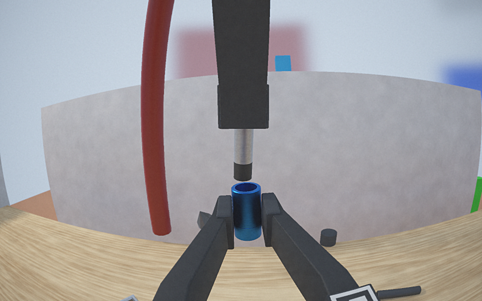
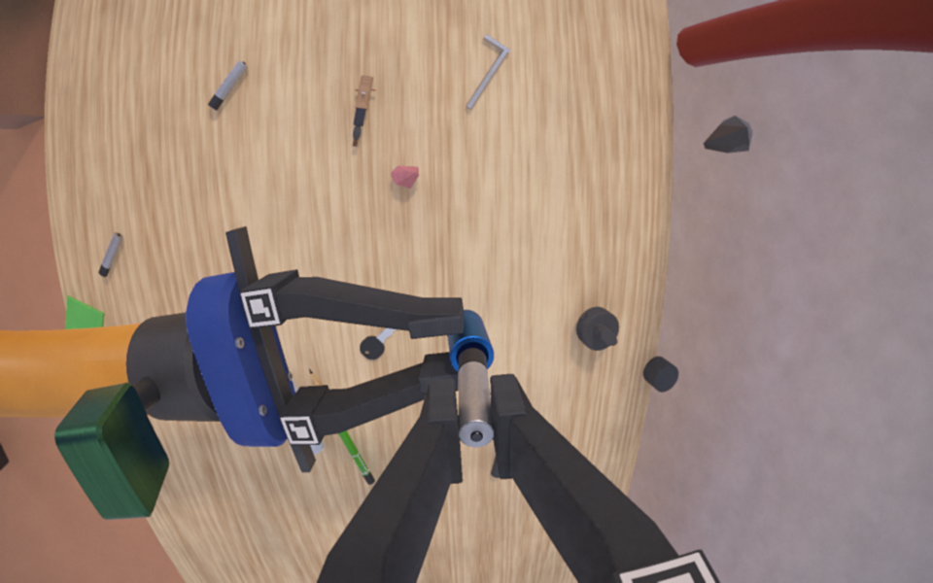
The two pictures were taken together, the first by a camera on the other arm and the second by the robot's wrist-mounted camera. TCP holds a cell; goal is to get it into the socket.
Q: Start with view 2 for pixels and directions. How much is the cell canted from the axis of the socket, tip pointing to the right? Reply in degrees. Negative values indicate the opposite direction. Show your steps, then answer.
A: Tip at (472, 359)
30 mm back along its center line: (474, 406)
If it were straight, that would be at (482, 400)
The difference has a component of 8.7 px to the left
At about 3.17 px/mm, that's 8.7 / 3.17 = 2.7 mm
Its back end leans asin(2.7 / 30) = 5° that way, so its tip points to the right
Answer: 5
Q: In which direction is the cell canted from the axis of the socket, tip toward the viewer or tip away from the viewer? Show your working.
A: If it were straight, the cell would be seen about 26° from end-on
It's seen about 30° from end-on
Its back end leans 30 - 26 = 4° away from the viewer, so its tip points toward the viewer
Answer: toward
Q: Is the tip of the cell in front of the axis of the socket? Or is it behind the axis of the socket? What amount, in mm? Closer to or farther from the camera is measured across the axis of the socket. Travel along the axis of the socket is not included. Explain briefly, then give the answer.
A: View 2: tip at (472, 359), socket at (472, 356)
View 1: tip at (242, 178), socket at (245, 187)
Let g be the gap along the axis, d the offset away from view 2's camera, and s the offset to the right in view 2
s ≈ -0.3 mm
In view 2 it looks 1.1 mm out along the axis: 0.43 g + 0.9 d = 1.1
In view 1 it looks 5.4 mm out along the axis: 0.92 g + 0.05 d + 0.38 s = 5.4
Solving: g = 6.1 mm, d = -1.7 mm
Answer: in front, 1.7 mm
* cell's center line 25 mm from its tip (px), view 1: (243, 135)
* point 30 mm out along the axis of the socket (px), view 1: (243, 136)
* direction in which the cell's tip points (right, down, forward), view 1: [-0.02, 0.95, 0.30]
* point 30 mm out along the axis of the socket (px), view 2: (481, 395)
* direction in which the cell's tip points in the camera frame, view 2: [-0.02, -0.35, 0.93]
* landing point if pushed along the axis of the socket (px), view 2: (470, 353)
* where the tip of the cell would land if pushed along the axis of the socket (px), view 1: (243, 187)
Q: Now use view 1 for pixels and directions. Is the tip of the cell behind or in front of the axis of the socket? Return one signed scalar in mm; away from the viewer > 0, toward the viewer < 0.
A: -0.5
